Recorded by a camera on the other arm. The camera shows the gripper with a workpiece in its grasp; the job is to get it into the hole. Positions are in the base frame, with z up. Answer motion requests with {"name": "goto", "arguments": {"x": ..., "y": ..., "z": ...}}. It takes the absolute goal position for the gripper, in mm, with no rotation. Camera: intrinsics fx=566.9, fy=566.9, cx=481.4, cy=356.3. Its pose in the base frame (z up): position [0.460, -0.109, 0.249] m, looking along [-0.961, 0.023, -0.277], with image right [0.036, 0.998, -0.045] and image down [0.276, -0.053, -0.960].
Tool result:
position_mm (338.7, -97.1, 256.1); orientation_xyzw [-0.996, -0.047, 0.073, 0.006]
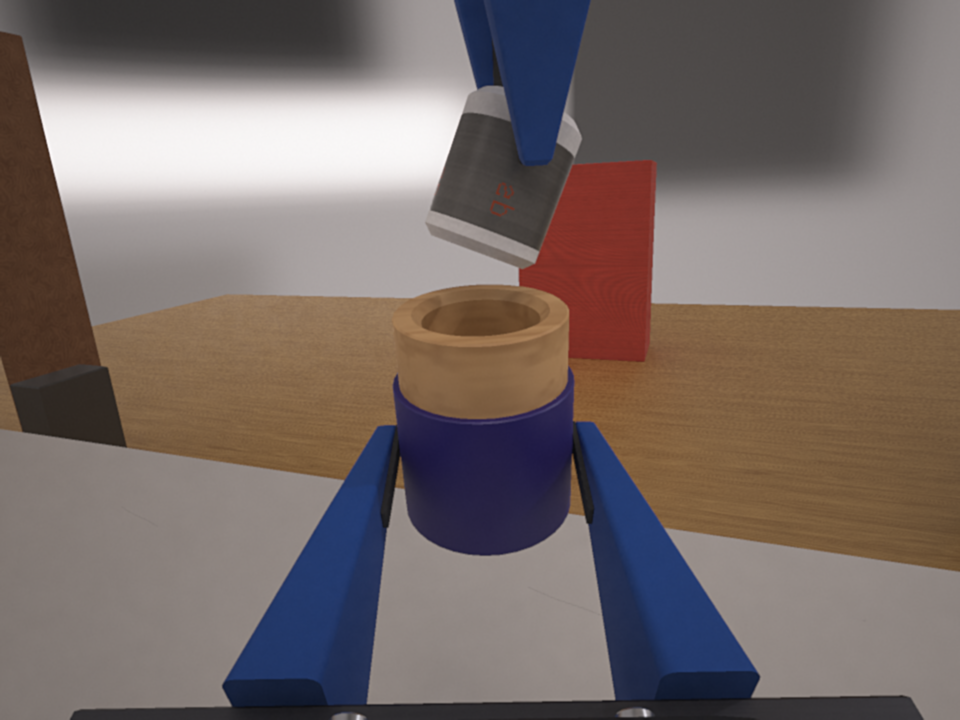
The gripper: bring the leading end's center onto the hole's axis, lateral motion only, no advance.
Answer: {"name": "goto", "arguments": {"x": 340.8, "y": -97.0, "z": 255.8}}

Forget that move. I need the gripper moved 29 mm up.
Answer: {"name": "goto", "arguments": {"x": 338.7, "y": -97.1, "z": 285.1}}
